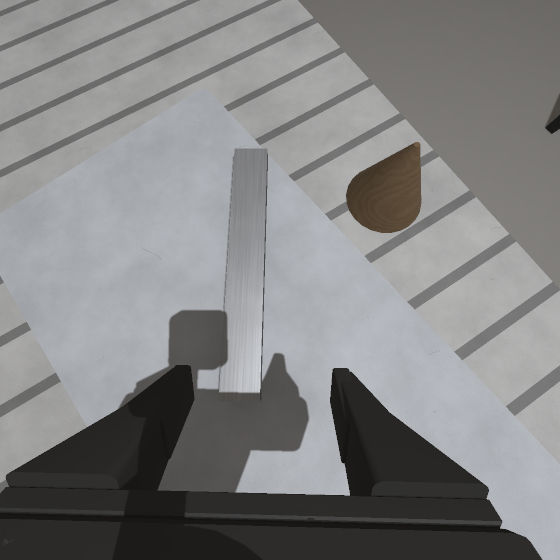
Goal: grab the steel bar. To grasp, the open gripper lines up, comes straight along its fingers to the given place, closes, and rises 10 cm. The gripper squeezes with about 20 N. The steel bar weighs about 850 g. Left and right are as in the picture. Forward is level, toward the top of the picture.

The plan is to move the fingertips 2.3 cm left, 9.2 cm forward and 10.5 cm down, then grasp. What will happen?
It's held firmly, and lifts cleanly.

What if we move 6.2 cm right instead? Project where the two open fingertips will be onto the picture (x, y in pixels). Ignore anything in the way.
[327, 382] and [467, 385]

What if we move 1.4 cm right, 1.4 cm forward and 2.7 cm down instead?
[235, 352] and [348, 354]
